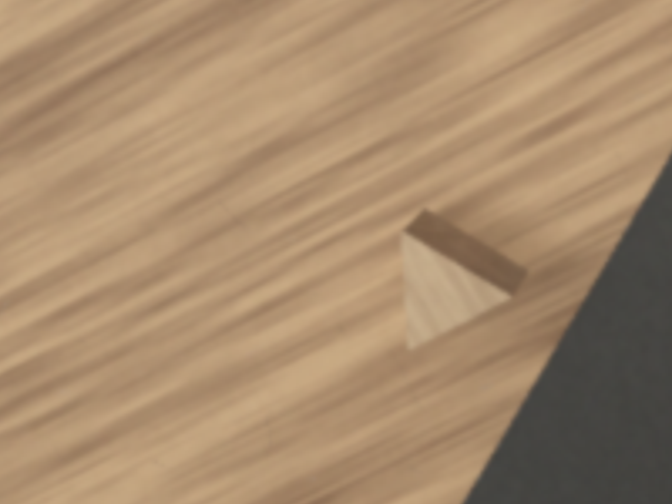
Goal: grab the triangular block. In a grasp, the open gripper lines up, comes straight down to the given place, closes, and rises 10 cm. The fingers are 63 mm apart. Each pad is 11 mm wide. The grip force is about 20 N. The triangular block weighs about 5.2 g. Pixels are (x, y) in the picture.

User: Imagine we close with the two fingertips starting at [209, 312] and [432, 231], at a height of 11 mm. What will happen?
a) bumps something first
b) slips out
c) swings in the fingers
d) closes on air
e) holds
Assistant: a
